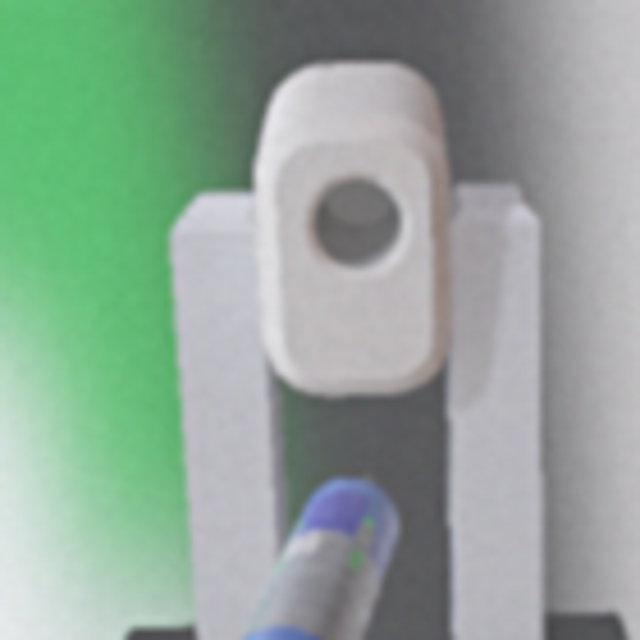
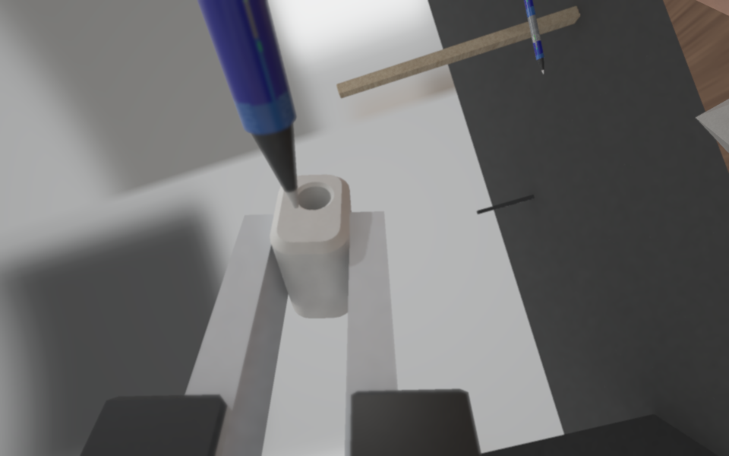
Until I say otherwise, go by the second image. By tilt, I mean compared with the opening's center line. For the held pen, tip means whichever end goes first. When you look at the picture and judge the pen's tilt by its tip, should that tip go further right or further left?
The tip should go further left.

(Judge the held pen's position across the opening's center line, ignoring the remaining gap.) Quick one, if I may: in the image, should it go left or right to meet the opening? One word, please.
right

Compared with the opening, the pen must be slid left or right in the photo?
Right

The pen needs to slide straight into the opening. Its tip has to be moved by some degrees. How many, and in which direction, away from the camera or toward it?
7 degrees, away from the camera.

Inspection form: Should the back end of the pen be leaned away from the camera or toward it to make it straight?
The back end should be leaned 7° toward the camera.

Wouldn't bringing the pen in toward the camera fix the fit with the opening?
No
